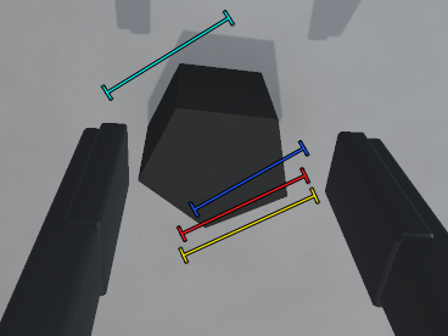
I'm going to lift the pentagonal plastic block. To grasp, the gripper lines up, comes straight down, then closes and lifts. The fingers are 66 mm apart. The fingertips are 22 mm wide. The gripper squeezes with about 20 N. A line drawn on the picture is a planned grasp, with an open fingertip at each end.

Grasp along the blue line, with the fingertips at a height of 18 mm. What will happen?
It's held firmly, and lifts cleanly.
